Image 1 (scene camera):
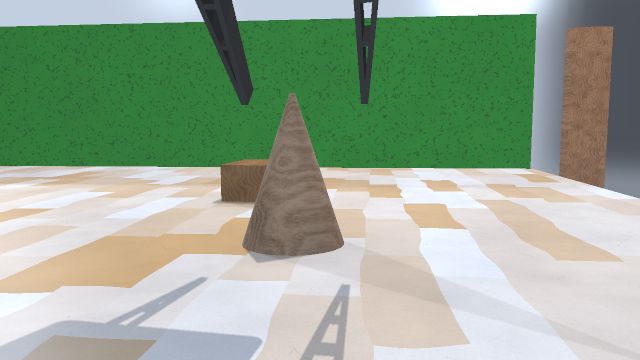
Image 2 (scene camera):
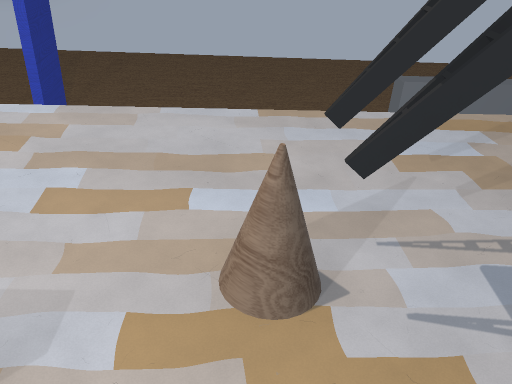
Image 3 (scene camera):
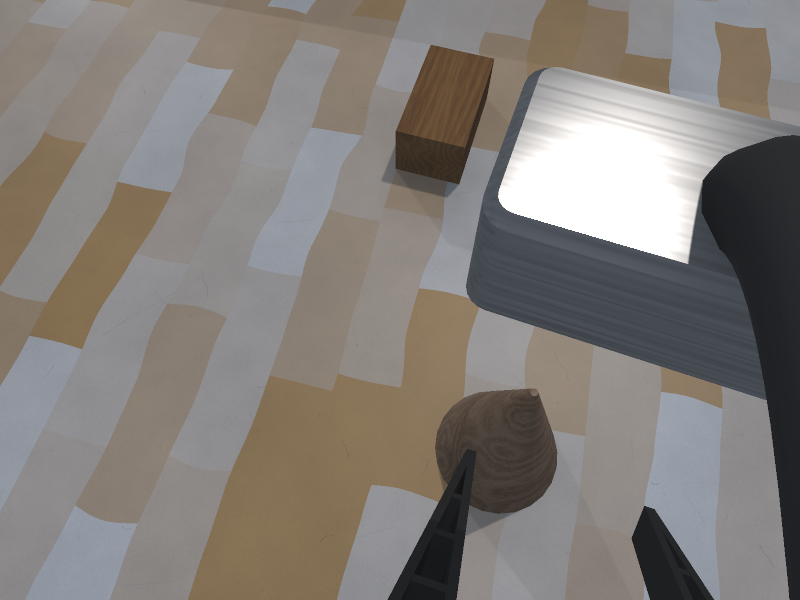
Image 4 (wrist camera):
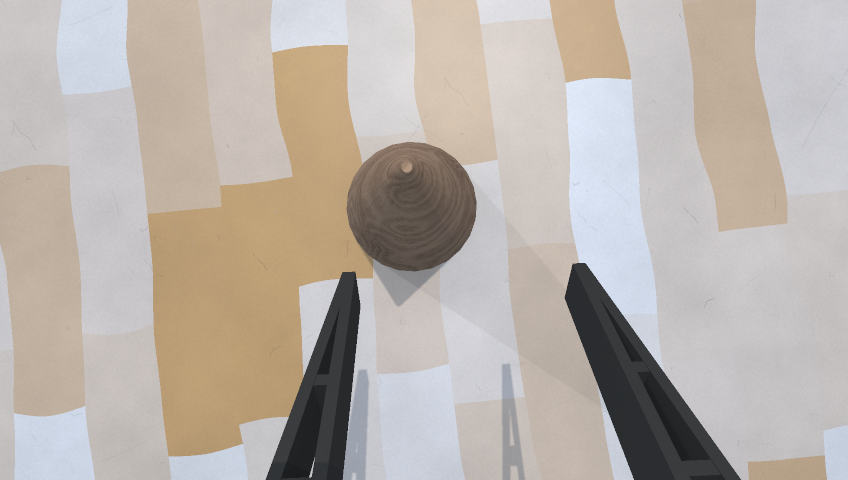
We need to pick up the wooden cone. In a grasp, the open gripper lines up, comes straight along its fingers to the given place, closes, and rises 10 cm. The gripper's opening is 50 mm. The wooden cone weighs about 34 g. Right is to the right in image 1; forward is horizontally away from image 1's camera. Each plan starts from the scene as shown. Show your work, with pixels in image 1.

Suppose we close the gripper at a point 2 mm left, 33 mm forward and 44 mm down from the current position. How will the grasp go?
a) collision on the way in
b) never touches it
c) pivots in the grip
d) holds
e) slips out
Open fingertips: [257, 185] and [353, 187]
Their height above the table: 29 mm
Way in: clear.
The fingers overlap it by 26 mm from their tips.
Width at the pads: 35 mm
Once gripped, the pads press on it about 20° from head-on.
Weight: about 34 g
Center of mass: [293, 204]
The pads can hold that.
Answer: d

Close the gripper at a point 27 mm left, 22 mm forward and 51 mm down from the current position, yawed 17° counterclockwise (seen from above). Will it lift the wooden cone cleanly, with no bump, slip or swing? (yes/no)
Open fingertips: [200, 205] and [302, 202]
Their height above the table: 21 mm
Way in: a finger hits the wooden cone at [304, 169].
Answer: no
